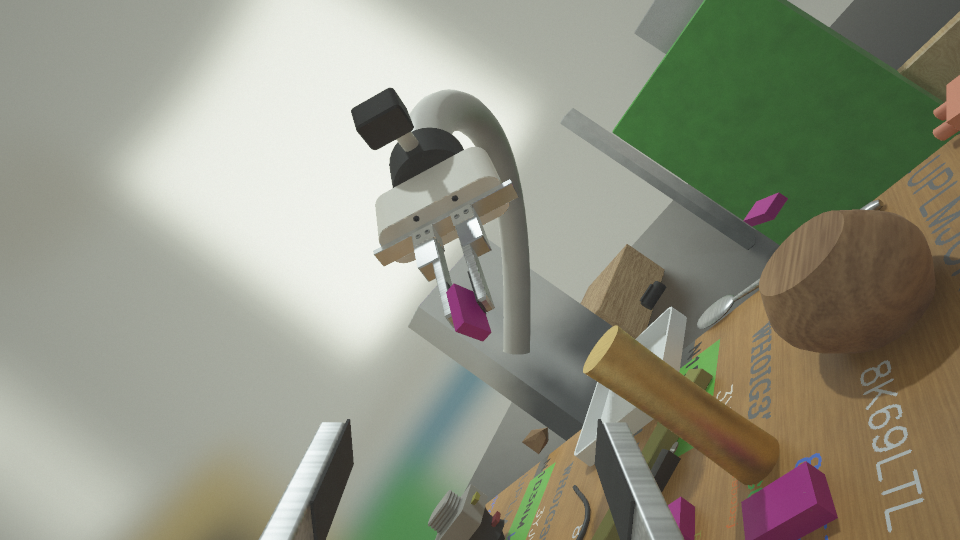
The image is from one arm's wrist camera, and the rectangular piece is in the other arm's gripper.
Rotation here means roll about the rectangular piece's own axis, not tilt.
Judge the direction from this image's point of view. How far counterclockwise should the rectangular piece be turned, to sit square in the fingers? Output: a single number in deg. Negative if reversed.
-27.8
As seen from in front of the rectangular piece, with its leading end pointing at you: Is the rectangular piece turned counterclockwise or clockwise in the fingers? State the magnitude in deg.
counterclockwise, 27.8°
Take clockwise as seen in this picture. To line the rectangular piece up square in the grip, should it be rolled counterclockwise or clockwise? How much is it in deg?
clockwise, 27.8°
